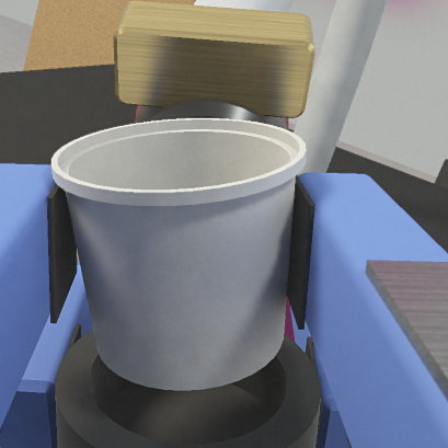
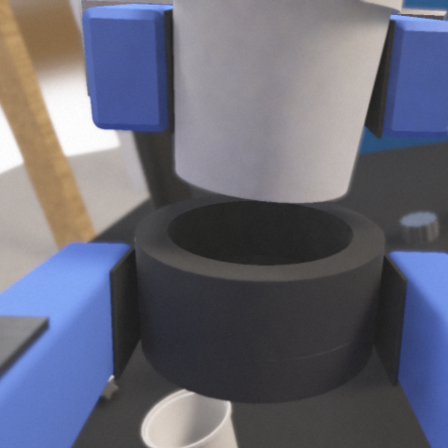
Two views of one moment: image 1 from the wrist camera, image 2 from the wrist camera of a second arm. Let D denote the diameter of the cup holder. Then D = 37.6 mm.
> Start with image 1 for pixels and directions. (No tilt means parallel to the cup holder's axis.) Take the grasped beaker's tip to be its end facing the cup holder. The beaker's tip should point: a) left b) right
a
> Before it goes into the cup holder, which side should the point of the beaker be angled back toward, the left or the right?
It should be angled back toward the left.
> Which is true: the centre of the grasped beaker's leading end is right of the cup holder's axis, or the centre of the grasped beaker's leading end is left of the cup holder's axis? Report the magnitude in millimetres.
0.0 mm
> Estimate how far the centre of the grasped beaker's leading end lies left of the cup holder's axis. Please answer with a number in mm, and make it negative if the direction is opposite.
0.0
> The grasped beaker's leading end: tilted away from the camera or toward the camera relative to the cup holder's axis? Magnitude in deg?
Away, 0.2°
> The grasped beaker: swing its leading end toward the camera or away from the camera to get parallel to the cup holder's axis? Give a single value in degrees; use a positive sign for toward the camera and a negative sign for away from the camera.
0.2
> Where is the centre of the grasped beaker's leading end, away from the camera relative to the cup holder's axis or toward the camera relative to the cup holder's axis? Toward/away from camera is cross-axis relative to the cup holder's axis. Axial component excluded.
Toward
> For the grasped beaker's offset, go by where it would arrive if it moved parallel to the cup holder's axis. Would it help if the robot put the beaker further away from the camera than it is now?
Yes
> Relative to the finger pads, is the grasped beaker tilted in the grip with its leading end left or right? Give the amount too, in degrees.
Right, 4.9°
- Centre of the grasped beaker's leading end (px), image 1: (189, 330)
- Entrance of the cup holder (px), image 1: (188, 373)
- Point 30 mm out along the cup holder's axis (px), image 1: (193, 229)
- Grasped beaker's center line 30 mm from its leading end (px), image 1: (180, 176)
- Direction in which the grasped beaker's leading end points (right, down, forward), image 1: [0.05, 0.95, 0.32]
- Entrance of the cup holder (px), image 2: (260, 228)
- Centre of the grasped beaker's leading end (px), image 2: (262, 176)
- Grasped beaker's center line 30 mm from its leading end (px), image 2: (281, 15)
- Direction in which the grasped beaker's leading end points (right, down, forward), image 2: [-0.12, 0.93, 0.34]
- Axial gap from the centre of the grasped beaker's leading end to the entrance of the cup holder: 10.5 mm
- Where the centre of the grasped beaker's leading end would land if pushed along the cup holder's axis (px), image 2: (260, 225)
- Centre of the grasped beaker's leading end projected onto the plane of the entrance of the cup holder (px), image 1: (188, 378)
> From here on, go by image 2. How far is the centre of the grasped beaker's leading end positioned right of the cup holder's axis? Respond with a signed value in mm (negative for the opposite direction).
0.0
